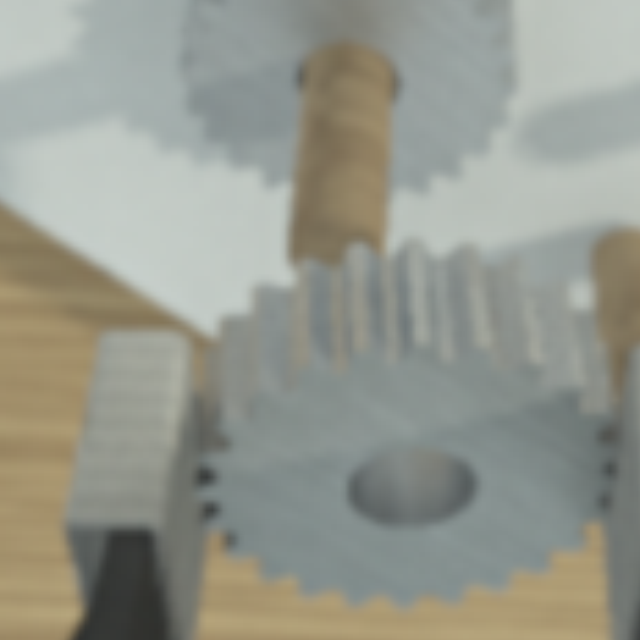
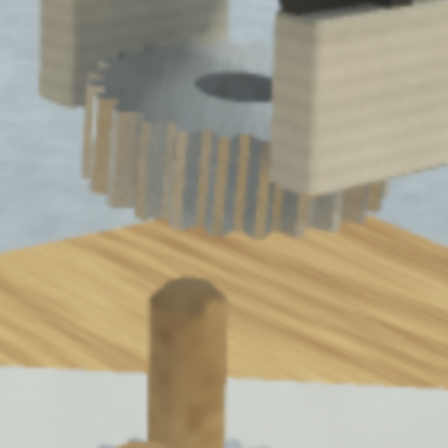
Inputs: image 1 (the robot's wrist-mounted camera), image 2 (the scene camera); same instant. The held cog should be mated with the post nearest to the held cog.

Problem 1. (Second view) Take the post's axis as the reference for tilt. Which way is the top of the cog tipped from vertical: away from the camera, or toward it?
toward

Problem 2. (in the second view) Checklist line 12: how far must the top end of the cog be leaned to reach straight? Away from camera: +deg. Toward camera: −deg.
3.4°

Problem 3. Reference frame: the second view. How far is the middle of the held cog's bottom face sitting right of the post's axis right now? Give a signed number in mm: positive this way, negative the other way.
5.2

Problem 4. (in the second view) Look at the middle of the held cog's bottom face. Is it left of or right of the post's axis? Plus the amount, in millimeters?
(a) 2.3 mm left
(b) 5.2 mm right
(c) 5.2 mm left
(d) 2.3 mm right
b

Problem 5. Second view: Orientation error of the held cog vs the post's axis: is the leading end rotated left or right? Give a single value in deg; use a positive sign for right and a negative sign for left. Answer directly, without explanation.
-2.9

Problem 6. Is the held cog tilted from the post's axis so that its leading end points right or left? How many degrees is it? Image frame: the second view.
Left, 2.9 deg

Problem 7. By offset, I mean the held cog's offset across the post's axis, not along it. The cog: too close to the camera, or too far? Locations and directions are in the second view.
Too close

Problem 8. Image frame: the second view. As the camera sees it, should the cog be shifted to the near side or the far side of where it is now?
the far side
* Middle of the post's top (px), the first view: (335, 268)
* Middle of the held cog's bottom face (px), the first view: (404, 384)
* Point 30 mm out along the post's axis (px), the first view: (317, 521)
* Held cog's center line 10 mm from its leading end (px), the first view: (410, 473)
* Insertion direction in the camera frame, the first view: [0.01, -0.73, 0.68]
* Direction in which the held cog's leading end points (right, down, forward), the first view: [-0.07, -0.73, 0.68]
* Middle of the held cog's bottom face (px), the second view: (234, 179)
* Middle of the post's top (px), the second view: (189, 285)
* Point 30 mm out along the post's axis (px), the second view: (194, 50)
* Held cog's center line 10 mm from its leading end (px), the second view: (241, 100)
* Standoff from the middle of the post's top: 15.4 mm
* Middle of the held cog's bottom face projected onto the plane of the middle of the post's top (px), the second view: (231, 299)
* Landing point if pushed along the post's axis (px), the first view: (407, 264)

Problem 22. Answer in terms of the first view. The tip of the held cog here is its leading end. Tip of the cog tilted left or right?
Left

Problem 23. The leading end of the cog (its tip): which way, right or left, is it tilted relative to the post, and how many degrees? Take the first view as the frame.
Left, 4.5°
